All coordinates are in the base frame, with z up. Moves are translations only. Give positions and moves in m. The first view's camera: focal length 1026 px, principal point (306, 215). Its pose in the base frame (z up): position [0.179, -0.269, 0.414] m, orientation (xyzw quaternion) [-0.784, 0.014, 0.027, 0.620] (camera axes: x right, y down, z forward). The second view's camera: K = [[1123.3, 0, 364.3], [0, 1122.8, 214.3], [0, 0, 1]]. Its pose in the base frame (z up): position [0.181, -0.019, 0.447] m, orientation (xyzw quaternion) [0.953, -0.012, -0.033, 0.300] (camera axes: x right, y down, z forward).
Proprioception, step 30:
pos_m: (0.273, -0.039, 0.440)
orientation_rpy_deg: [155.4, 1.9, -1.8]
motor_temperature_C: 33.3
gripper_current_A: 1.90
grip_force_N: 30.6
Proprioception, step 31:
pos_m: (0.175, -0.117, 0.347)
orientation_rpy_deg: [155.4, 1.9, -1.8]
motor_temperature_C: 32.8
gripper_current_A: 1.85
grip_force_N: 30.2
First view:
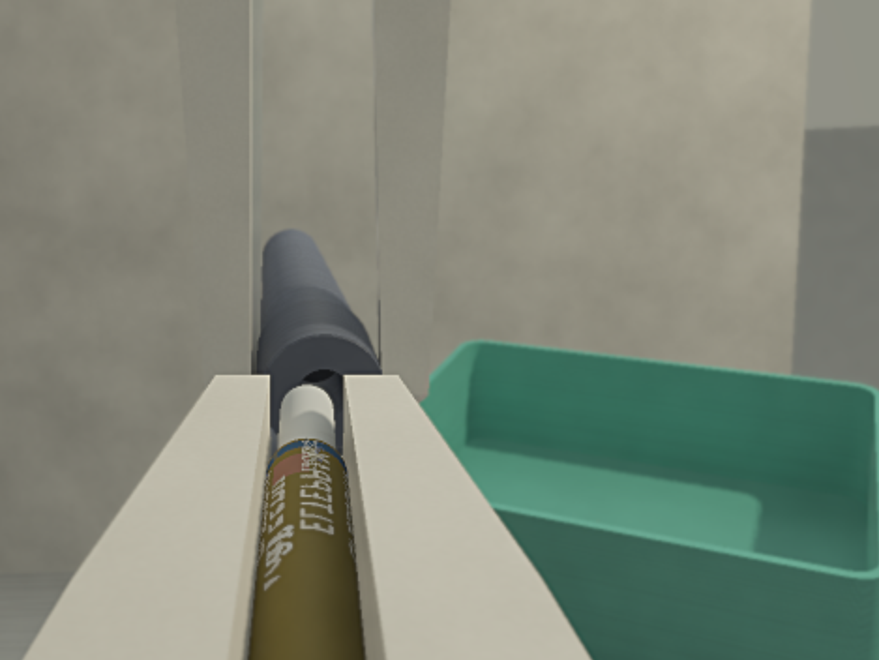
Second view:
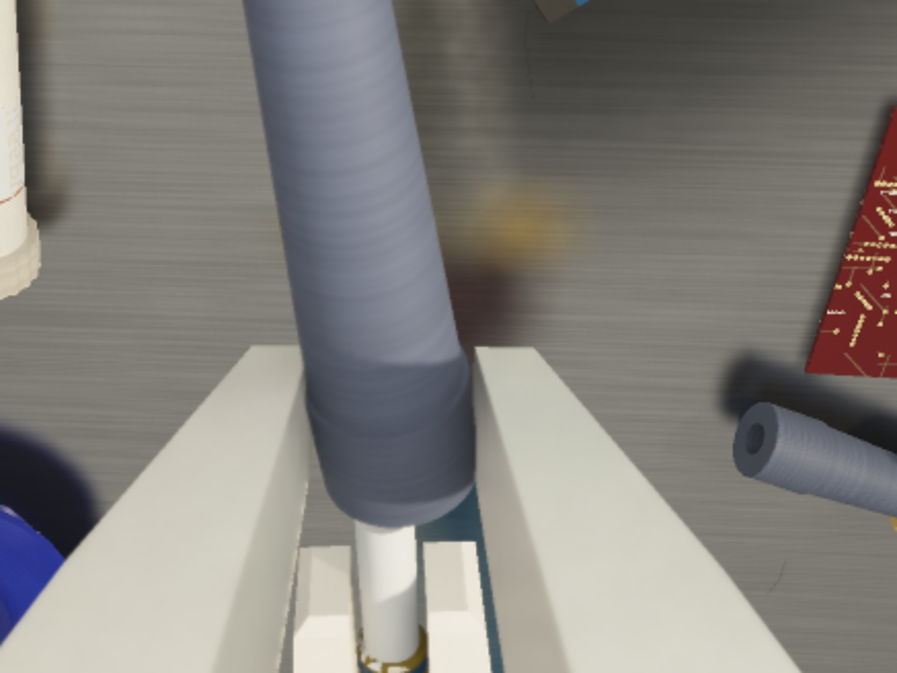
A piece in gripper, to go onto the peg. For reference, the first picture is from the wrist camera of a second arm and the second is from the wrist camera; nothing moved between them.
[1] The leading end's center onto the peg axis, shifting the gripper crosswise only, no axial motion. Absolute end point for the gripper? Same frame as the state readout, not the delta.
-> (0.173, -0.117, 0.347)
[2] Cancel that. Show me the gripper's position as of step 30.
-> (0.273, -0.039, 0.440)
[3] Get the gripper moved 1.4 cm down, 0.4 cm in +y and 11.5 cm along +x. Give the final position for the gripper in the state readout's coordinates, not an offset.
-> (0.290, -0.113, 0.333)
